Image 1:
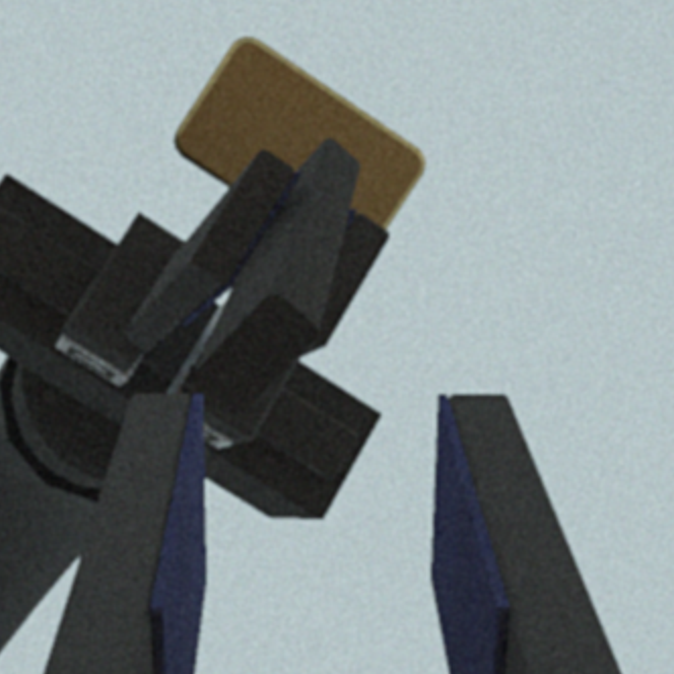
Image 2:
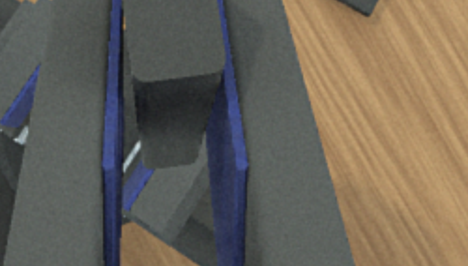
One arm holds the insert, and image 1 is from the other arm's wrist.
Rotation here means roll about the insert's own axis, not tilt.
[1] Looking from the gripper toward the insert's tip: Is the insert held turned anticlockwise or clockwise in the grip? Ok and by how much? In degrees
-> anticlockwise, 7°
